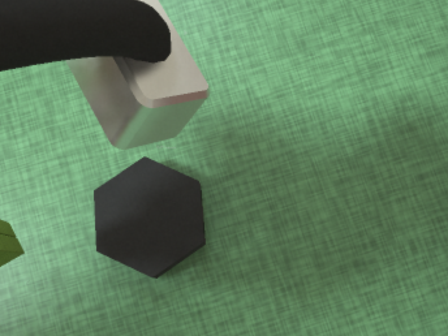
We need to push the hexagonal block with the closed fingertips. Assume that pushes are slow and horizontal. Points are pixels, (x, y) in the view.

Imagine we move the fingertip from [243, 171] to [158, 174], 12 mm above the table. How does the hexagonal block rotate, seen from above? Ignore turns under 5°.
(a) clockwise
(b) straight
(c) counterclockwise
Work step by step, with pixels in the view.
In the view, it goes mostly left.
The center of mass is at [150, 217].
The push's line passes above the center of mass.
Pushing left, above the center of mass, turns it counterclockwise.
Answer: c
